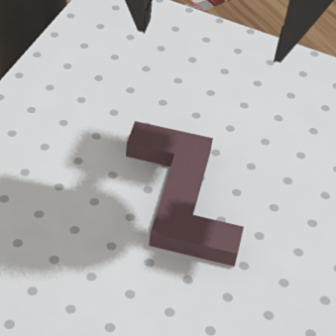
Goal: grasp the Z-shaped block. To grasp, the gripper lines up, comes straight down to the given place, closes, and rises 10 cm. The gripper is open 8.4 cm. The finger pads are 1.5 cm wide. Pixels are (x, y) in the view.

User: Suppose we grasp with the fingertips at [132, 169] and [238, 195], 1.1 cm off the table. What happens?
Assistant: It's held firmly, and lifts cleanly.
